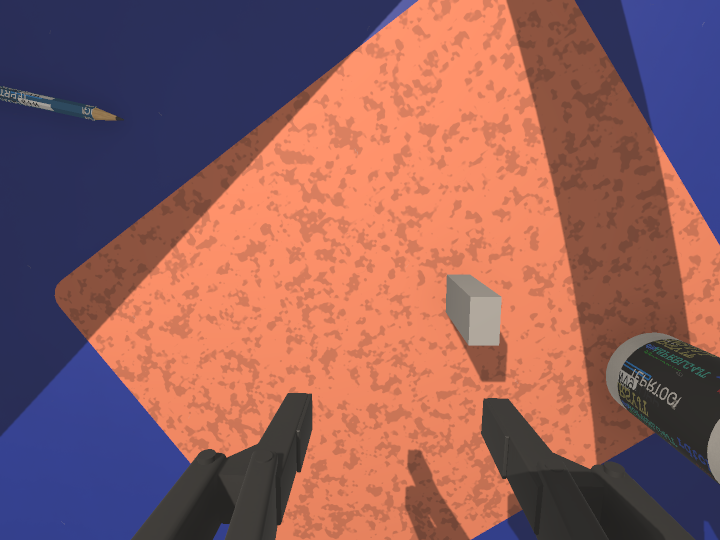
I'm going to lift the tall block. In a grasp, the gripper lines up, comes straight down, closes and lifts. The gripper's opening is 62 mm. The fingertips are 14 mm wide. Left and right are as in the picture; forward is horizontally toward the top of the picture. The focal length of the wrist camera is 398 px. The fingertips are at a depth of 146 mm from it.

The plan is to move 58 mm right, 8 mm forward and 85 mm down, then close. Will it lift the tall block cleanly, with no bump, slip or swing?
No

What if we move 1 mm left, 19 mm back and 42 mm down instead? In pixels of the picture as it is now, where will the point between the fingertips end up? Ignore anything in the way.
(389, 405)

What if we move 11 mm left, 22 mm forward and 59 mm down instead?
(369, 312)

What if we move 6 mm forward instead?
(396, 398)

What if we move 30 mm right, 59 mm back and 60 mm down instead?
(444, 458)

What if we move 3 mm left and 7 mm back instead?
(387, 431)

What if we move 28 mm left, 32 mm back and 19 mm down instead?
(327, 457)

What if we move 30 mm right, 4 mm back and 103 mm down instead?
(435, 334)
